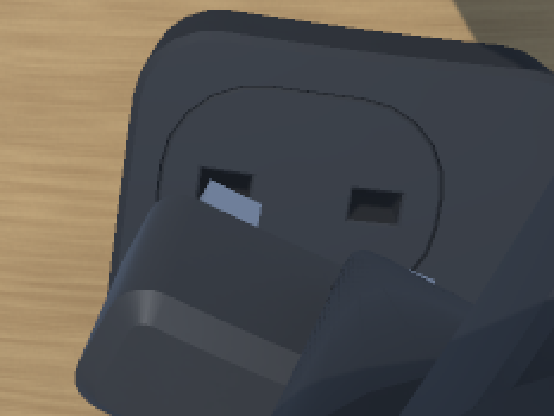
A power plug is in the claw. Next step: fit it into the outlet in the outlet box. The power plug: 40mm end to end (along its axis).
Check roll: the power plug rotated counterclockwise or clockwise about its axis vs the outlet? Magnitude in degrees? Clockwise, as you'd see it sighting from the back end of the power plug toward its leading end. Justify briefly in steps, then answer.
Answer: Across its leading end, its midline runs from [203, 192] to [425, 291]
Matched to the outlet, that would run from [192, 225] to [439, 259]
So it's rolled about 19° clockwise
Answer: Clockwise, 19 deg

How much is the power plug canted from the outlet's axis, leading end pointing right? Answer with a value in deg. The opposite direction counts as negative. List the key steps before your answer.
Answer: Leading end at [316, 244]
10 mm back along its center line: [314, 284]
If it were straight, that would be at [320, 278]
The difference has a component of 5.9 px left
At about 9.61 px/mm, that's 5.9 / 9.61 = 0.6 mm
Its back end leans asin(0.6 / 10) = 3° that way, so its leading end points right
Answer: 3

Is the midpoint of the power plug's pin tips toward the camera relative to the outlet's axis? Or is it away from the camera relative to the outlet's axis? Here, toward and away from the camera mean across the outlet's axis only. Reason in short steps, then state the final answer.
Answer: Leading end at [316, 244], outlet at [300, 198]
Gap along the axis ≈ 33.2 mm
Pushed straight in, it lands at [306, 161]
Its miss has a component of 36.8 px toward the camera
Scale that way ≈ 6.37 px/mm
Offset = 36.8 / 6.37 = 5.8 mm
Answer: Toward

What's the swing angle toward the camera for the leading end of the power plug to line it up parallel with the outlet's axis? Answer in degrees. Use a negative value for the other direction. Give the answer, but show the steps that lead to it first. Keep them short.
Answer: If it were straight, the power plug would be seen about 22° from end-on
It's seen about 26° from end-on
Its back end leans 26 - 22 = 4° away from the camera, so its leading end points toward the camera
Answer: -4
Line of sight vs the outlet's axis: 19 deg
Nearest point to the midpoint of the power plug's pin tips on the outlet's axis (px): [308, 290]
